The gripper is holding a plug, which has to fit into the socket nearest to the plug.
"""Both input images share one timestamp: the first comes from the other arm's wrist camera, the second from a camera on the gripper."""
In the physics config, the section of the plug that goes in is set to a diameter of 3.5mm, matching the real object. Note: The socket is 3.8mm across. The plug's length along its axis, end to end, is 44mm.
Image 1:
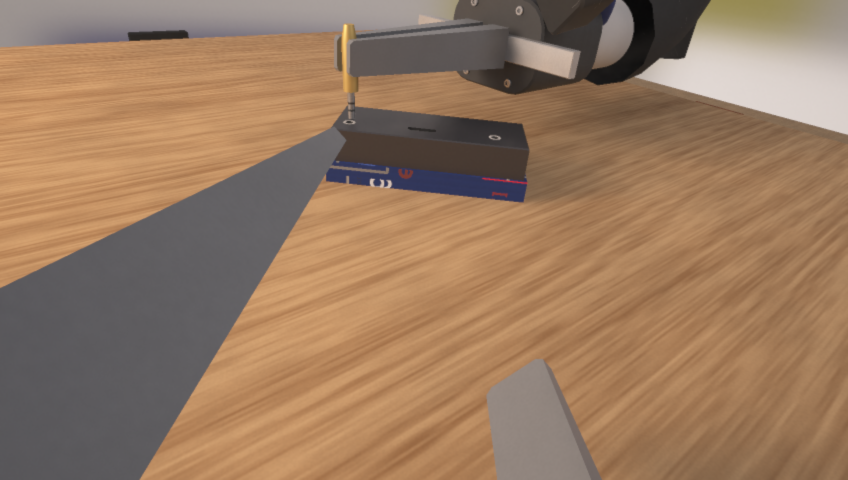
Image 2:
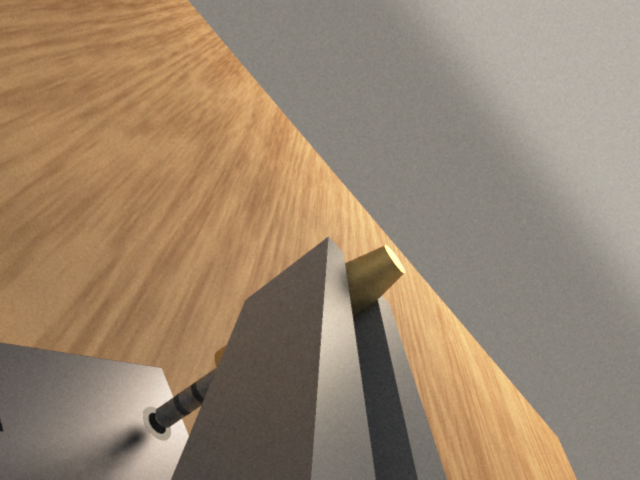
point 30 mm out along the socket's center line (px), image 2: (303, 315)
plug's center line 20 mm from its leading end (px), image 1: (350, 78)
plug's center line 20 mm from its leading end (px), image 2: (261, 350)
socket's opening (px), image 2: (157, 423)
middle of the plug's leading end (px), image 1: (351, 119)
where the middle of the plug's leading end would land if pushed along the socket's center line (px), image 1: (351, 122)

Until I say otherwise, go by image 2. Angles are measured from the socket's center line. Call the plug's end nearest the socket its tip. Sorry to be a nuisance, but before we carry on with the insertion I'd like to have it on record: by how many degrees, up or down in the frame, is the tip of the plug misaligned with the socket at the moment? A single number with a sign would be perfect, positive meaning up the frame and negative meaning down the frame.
+2°

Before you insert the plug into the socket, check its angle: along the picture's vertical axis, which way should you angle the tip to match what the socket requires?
Down
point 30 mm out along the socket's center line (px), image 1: (349, 60)

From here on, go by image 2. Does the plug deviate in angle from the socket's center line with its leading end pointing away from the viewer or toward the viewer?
toward

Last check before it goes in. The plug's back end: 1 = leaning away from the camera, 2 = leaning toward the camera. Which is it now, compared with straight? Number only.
1
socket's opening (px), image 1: (349, 122)
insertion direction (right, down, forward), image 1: [-0.08, 0.85, 0.52]
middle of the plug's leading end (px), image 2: (160, 419)
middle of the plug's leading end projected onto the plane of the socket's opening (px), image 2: (153, 425)

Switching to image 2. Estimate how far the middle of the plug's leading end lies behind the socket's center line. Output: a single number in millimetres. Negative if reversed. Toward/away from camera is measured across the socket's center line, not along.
-1

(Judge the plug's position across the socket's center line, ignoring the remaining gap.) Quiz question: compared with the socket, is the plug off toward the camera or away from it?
Toward it

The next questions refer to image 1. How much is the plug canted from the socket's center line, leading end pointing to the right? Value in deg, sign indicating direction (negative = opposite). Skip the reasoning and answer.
2

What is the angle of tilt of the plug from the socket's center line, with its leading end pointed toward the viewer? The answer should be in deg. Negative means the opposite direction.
1
